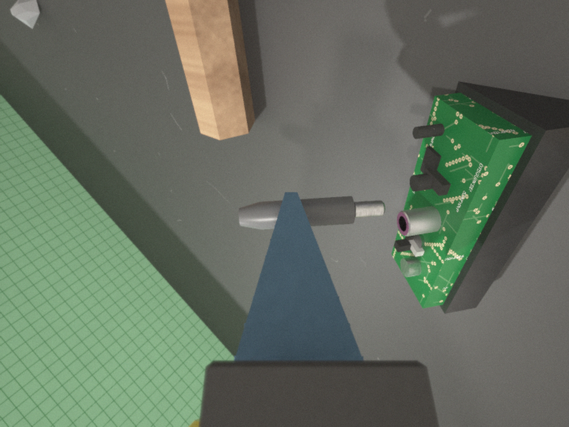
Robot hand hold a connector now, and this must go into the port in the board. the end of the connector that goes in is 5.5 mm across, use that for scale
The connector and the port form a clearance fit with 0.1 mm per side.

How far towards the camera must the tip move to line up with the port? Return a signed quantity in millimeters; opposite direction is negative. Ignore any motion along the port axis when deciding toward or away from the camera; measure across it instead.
-6.0
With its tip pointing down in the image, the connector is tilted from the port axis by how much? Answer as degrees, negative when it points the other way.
+5
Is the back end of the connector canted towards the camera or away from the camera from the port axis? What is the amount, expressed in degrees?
Away, 5°
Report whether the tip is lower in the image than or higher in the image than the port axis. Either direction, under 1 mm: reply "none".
Higher
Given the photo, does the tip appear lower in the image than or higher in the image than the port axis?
Higher
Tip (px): (383, 207)
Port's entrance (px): (402, 223)
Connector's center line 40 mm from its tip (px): (268, 215)
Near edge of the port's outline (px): (406, 223)
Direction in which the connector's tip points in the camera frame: [1.00, -0.06, 0.00]
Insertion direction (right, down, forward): [0.98, -0.15, 0.10]
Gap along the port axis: 8.7 mm
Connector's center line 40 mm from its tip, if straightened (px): (269, 225)
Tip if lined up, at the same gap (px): (380, 227)
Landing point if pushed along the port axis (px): (407, 204)
